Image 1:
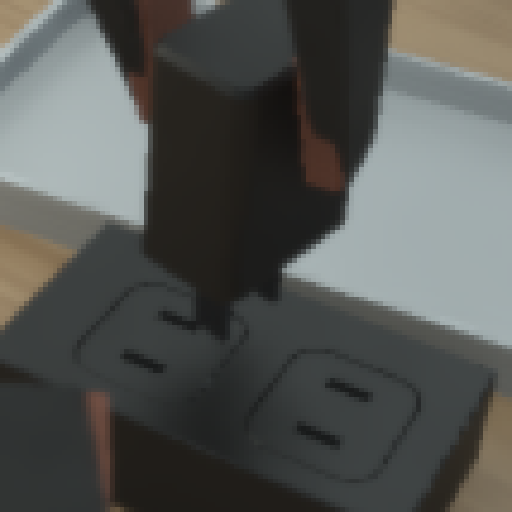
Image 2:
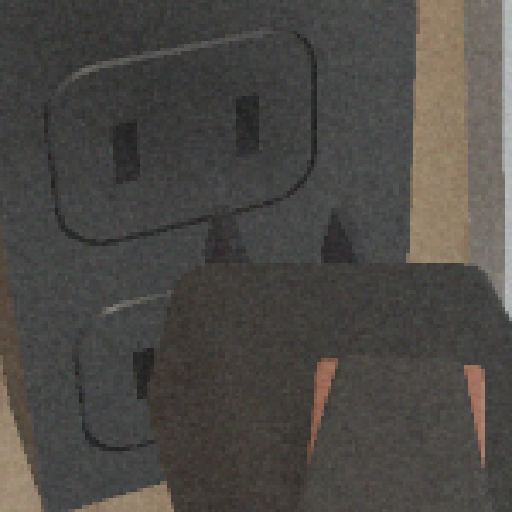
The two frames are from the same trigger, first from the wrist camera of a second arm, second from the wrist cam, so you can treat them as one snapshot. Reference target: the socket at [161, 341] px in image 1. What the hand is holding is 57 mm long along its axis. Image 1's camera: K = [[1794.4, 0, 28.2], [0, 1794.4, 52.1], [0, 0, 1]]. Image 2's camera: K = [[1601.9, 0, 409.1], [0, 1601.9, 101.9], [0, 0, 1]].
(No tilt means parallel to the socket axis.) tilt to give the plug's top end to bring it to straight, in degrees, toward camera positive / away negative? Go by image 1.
-5°

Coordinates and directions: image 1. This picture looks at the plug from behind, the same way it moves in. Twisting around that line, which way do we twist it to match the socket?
Counterclockwise.

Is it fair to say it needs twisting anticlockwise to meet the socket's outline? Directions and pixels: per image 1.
Yes

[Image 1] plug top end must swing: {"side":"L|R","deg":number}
{"side":"R","deg":2}

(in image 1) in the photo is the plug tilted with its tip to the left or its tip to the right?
right

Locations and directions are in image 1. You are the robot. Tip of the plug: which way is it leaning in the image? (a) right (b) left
a

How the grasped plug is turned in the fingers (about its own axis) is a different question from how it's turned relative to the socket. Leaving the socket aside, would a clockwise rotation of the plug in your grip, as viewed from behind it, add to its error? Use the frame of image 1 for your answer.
Yes

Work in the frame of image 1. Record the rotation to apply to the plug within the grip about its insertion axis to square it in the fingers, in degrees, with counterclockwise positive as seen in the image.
+14°

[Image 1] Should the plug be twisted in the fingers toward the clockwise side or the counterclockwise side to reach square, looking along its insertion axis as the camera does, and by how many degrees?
the counterclockwise side, 14 degrees

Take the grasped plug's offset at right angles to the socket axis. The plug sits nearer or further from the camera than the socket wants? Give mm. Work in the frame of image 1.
Further, 3 mm.

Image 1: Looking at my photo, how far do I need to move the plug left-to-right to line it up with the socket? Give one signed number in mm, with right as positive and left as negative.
-11 mm

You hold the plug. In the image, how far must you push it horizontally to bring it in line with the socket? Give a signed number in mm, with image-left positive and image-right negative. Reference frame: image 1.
+11 mm
